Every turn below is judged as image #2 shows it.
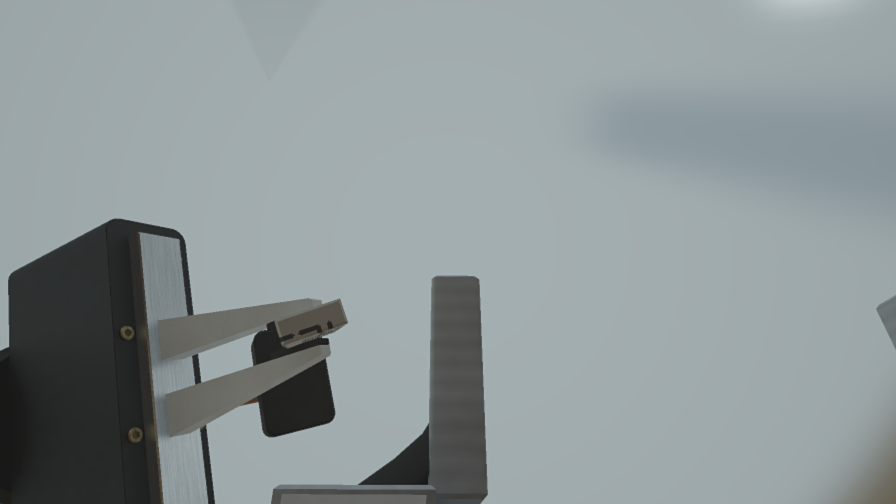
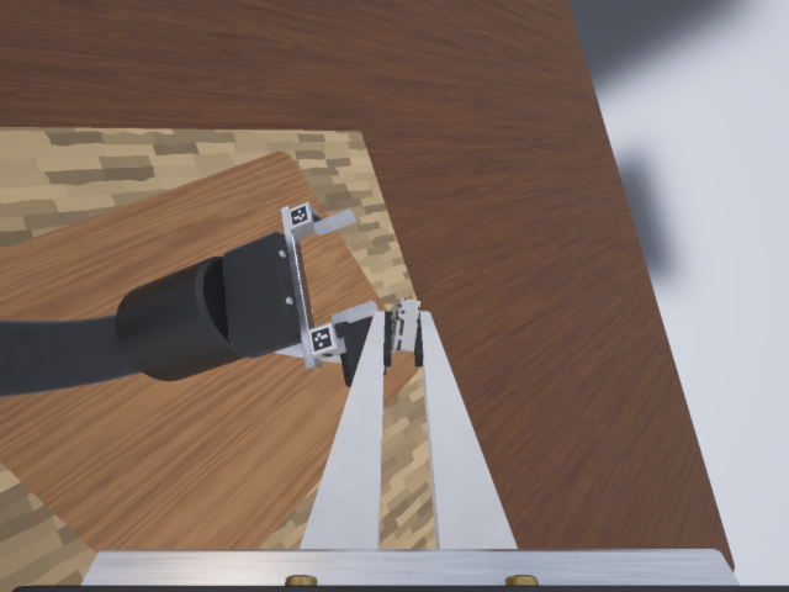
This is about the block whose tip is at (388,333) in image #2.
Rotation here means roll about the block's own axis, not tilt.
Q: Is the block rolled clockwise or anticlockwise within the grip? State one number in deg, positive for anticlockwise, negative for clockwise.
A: -8
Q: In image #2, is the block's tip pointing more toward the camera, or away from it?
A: away
